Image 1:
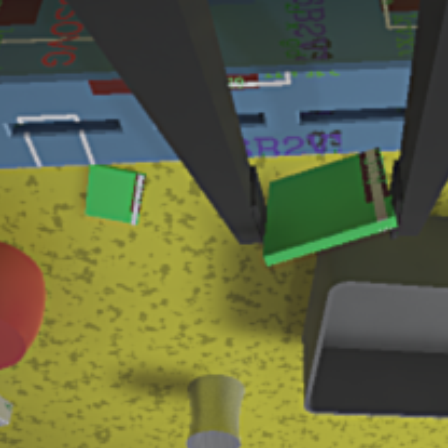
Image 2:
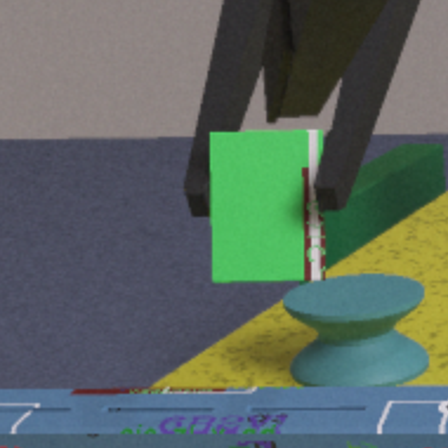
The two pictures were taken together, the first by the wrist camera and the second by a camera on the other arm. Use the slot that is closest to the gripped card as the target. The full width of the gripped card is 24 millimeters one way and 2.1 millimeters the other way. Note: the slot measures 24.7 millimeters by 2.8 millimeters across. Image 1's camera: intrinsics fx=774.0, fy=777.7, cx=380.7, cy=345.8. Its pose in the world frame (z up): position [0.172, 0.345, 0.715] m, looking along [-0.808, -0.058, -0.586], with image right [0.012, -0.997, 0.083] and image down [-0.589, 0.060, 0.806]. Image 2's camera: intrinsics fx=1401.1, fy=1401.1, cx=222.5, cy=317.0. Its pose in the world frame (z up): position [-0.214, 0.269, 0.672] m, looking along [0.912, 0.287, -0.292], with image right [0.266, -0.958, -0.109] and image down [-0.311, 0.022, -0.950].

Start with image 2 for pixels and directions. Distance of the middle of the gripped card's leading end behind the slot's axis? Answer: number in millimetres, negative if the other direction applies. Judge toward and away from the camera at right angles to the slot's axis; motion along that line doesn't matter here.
8.6
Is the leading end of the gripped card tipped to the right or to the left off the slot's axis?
left
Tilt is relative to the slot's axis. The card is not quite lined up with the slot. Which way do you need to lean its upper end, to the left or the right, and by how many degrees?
To the left, 5°
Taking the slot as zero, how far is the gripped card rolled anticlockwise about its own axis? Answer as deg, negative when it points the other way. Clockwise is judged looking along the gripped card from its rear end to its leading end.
16
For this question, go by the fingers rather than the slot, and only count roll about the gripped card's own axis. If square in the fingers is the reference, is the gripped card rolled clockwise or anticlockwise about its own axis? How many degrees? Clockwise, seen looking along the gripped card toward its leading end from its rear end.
16° anticlockwise
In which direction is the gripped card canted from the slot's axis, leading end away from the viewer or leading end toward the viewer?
toward
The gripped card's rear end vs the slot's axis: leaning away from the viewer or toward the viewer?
away
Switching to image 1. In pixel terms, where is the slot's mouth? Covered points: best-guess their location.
(352, 115)
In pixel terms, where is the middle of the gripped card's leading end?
(325, 168)
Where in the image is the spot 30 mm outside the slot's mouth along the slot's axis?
(360, 205)
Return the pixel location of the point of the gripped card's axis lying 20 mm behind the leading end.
(327, 211)
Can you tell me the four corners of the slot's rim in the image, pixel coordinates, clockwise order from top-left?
(299, 113), (404, 108), (404, 118), (300, 123)
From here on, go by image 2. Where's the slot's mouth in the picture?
(305, 407)
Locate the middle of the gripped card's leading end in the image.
(269, 281)
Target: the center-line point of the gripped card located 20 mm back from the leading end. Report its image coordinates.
(267, 187)
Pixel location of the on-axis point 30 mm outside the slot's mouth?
(292, 271)
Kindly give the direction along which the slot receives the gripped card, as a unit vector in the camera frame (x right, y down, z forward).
[0.11, 0.95, 0.29]
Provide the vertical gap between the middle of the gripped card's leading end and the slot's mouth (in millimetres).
26.0
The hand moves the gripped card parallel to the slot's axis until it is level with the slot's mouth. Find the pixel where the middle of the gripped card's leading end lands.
(281, 395)
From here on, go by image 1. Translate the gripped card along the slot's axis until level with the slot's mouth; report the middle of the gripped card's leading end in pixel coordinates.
(320, 91)
